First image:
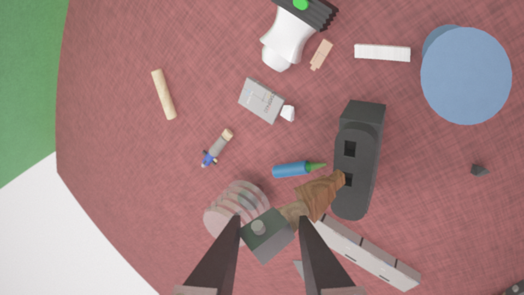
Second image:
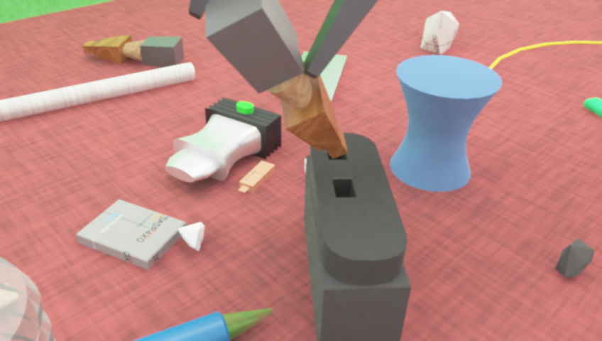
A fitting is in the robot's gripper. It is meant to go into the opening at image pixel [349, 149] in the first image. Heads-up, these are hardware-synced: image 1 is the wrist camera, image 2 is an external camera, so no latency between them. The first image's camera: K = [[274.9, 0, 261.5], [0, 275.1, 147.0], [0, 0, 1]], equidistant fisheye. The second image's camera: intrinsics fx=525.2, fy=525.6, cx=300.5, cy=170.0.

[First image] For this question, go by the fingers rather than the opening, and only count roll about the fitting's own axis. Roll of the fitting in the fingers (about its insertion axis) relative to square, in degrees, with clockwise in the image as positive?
-25°
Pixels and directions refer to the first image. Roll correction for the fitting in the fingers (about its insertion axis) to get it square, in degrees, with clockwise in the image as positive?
25°
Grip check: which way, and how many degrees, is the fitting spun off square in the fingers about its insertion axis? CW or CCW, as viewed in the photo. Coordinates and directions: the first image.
CCW 25°
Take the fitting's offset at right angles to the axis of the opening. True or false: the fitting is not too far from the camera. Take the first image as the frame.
False
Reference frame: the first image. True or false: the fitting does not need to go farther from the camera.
True
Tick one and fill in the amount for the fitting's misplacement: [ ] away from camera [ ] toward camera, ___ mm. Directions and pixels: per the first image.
Away from camera, 15 mm
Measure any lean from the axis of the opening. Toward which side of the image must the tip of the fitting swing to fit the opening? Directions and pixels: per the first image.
Left
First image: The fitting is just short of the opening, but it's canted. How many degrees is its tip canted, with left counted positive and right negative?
-23°
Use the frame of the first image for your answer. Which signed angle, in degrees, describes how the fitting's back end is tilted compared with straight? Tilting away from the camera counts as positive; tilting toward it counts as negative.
+26°
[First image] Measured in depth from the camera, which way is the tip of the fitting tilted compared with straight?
Toward the camera
